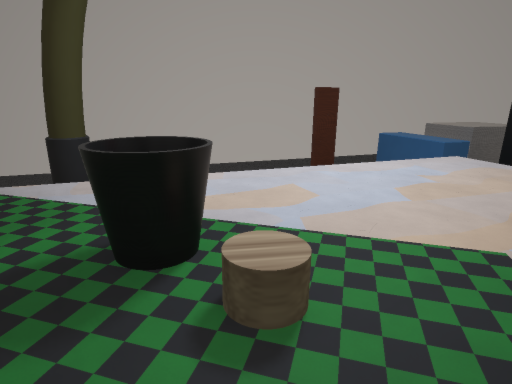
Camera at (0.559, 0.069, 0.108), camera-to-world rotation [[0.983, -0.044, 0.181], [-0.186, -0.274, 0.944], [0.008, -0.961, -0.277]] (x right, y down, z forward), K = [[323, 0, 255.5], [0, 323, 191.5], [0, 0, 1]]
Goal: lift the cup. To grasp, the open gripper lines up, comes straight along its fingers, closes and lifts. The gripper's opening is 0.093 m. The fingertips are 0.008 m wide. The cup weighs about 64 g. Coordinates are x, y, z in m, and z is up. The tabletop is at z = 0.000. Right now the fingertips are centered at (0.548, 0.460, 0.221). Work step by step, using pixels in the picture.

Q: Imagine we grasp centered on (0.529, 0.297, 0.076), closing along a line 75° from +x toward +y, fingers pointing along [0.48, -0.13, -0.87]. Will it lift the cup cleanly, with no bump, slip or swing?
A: Open fingertips: (115, 160) and (171, 139)
Their height above the table: 0.076 m
Way in: clear.
The fingers overlap it by 0.006 m from their tips.
Width at the pads: 0.083 m
Once gripped, the pads press on it head-on.
Weight: about 64 g
Center of mass: (154, 203)
The pads can hold that.
Answer: Yes.
